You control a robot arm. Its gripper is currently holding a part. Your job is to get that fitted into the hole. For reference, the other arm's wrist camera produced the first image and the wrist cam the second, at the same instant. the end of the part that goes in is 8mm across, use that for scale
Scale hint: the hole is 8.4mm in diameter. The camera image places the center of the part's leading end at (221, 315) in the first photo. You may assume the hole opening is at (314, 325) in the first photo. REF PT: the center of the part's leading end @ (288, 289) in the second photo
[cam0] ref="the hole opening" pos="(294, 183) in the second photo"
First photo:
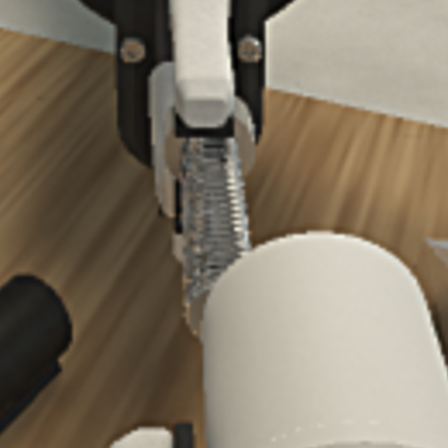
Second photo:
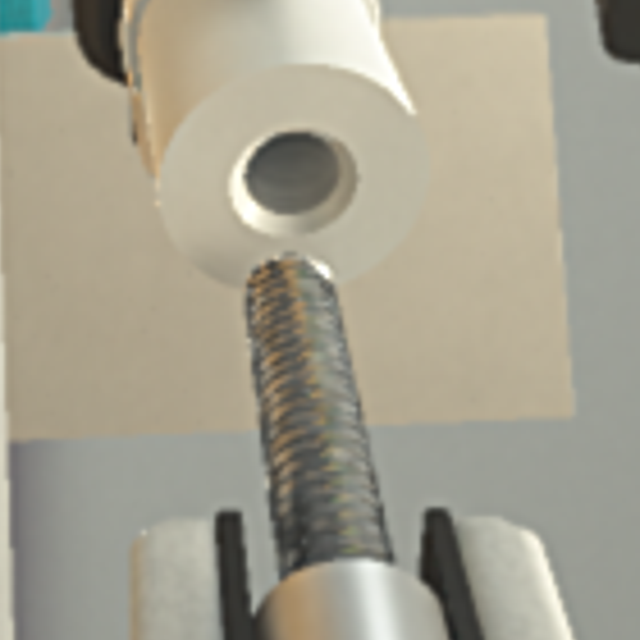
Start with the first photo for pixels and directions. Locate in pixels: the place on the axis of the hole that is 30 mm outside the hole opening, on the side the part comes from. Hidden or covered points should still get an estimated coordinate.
(283, 146)
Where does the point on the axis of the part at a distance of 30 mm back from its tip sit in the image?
(209, 153)
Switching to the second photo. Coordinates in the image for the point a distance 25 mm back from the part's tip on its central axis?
(333, 554)
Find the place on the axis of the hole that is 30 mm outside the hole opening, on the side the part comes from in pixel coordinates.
(383, 484)
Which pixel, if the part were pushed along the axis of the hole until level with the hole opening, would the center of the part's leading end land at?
(285, 275)
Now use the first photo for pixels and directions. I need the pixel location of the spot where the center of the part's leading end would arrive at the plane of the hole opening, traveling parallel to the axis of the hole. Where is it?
(222, 328)
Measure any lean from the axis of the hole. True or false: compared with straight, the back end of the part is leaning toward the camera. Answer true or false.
false
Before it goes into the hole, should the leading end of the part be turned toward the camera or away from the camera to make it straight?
away
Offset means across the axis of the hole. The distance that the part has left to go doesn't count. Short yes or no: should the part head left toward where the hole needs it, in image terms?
No
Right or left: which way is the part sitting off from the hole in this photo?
left
